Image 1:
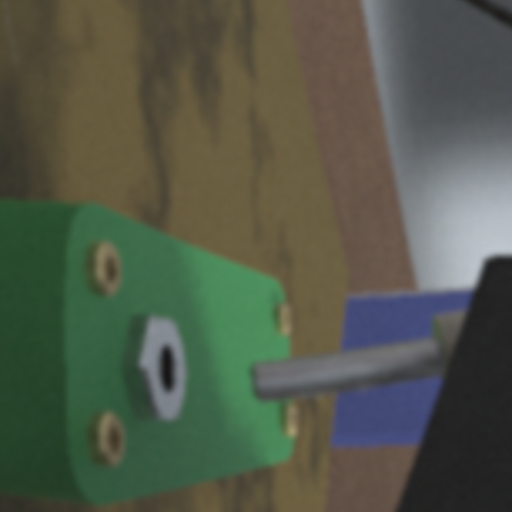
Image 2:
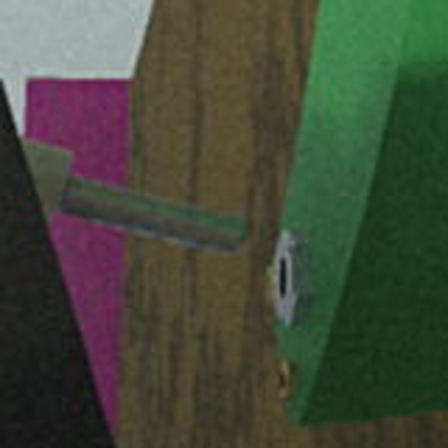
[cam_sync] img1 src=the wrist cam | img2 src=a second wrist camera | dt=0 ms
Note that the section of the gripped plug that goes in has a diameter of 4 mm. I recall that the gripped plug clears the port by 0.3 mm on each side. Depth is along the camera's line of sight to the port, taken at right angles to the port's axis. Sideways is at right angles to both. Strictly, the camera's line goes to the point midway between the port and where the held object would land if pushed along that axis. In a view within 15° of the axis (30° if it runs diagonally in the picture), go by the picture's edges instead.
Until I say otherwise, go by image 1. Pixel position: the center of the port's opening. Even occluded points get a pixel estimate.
[167, 368]
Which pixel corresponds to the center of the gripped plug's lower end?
[251, 383]
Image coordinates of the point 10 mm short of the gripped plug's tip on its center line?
[358, 369]
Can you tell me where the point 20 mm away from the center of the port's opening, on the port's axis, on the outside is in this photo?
[397, 366]
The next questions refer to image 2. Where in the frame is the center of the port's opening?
[283, 277]
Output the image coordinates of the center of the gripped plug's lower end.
[242, 237]
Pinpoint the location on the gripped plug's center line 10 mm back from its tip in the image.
[141, 213]
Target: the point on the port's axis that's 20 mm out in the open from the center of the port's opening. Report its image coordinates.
[81, 282]
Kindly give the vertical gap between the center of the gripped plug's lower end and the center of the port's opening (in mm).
5.2
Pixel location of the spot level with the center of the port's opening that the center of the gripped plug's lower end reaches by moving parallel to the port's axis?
[296, 234]
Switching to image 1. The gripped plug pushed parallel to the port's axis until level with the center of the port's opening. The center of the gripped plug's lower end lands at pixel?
[197, 382]
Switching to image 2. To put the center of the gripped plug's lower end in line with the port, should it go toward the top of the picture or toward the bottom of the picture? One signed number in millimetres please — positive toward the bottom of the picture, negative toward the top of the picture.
+4.4
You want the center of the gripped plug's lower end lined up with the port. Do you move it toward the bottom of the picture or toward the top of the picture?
down
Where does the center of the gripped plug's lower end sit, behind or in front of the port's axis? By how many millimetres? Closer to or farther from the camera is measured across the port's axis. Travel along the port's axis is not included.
6.9 mm in front
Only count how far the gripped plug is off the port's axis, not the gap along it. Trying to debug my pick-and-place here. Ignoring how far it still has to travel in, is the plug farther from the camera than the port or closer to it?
Closer
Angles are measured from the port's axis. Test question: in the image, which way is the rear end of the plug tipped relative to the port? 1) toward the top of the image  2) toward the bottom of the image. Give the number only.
1
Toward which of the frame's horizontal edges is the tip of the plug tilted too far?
Toward the bottom edge
